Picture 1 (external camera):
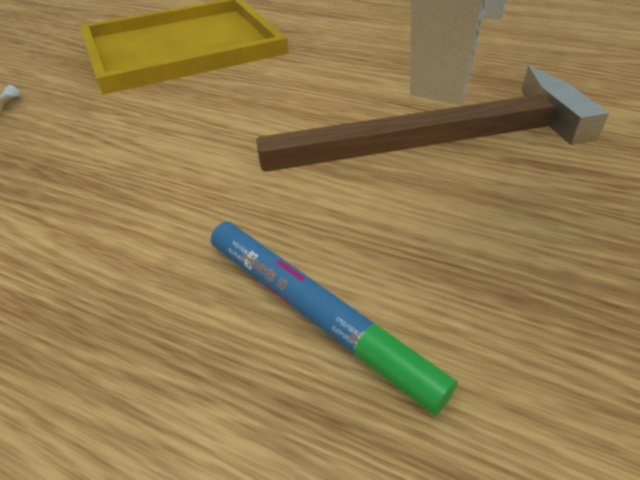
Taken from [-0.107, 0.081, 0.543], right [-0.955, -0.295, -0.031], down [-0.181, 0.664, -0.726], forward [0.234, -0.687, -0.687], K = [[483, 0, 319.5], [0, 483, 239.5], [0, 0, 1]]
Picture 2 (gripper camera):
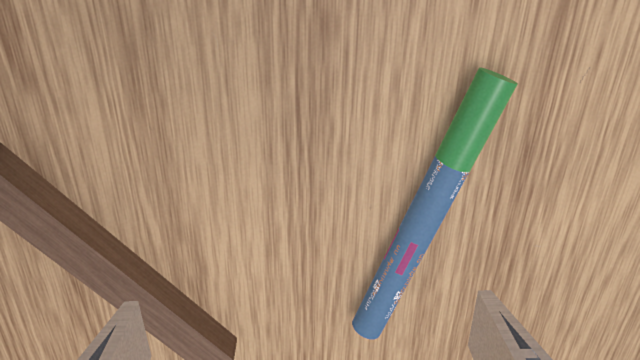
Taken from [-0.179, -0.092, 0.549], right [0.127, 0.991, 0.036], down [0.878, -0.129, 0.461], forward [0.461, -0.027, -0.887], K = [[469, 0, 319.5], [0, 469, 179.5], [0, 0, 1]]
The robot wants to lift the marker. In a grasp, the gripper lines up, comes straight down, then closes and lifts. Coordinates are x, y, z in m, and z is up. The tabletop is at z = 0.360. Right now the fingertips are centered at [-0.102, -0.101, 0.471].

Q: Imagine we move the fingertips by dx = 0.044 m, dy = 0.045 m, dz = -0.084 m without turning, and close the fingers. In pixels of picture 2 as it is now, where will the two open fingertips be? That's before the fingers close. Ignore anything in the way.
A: [341, 243] and [513, 238]

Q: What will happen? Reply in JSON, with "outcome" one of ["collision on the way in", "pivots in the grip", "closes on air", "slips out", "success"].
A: {"outcome": "closes on air"}

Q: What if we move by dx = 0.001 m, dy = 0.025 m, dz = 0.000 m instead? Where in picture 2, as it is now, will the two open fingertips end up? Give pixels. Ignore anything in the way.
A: [256, 318] and [582, 307]

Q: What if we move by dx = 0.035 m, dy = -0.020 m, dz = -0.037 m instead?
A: [148, 331] and [372, 323]

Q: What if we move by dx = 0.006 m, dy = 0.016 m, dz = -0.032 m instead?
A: [237, 254] and [489, 247]

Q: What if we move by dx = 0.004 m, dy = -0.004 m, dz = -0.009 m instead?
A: [142, 315] and [442, 305]

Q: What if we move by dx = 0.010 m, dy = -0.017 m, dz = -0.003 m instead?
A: [92, 359] and [397, 349]

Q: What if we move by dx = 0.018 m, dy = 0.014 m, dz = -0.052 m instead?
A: [247, 247] and [463, 241]

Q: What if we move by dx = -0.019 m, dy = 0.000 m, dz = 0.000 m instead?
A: [116, 259] and [474, 249]
